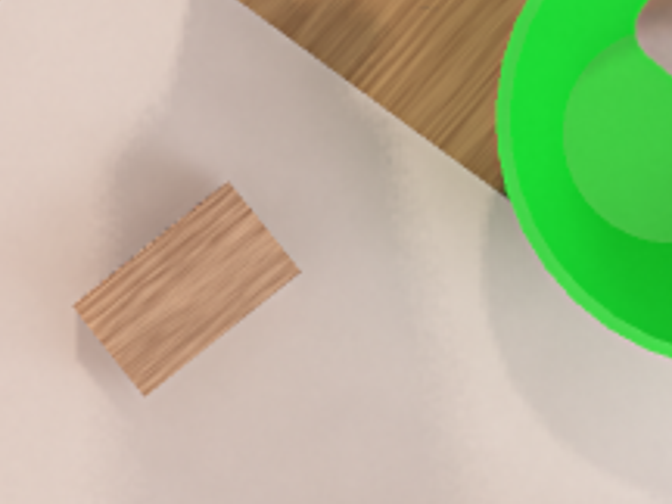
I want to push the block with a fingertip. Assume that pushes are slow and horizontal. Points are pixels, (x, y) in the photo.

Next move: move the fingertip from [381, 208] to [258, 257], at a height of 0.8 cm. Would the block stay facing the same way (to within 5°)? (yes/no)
yes
